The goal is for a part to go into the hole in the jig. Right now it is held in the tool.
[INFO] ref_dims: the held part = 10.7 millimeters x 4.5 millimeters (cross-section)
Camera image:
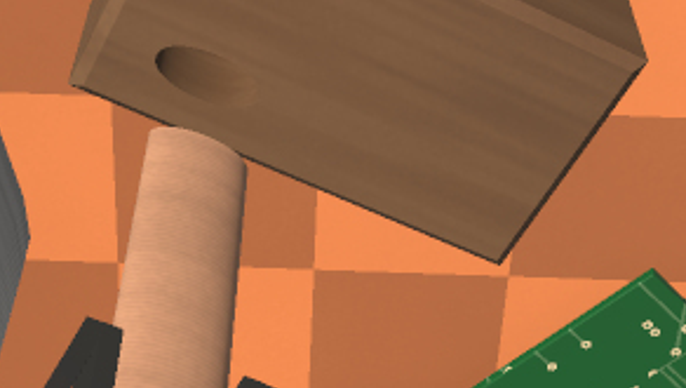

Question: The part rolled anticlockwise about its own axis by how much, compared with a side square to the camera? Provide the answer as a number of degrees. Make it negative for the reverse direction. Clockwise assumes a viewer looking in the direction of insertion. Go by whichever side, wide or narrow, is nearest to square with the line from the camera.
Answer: -18
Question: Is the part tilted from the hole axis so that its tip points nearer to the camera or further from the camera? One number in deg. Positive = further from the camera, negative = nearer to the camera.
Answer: 0
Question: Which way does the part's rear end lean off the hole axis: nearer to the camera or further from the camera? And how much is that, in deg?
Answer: 0°
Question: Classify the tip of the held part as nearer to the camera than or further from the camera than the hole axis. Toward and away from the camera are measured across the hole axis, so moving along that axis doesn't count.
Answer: nearer
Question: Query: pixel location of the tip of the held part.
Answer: (198, 153)
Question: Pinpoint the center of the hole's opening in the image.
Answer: (207, 77)
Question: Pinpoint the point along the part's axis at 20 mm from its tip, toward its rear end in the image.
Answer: (181, 278)
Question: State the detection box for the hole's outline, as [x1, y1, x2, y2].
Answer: [155, 46, 260, 107]
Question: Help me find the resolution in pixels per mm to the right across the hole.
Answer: 9.3
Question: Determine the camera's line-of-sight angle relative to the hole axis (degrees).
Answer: 32
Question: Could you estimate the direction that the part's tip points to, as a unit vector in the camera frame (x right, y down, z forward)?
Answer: [0.00, -0.55, 0.84]
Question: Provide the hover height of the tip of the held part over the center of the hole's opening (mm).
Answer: 15.7
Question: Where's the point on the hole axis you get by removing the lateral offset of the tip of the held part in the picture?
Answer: (196, 158)
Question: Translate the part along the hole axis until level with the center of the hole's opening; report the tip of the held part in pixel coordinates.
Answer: (209, 72)
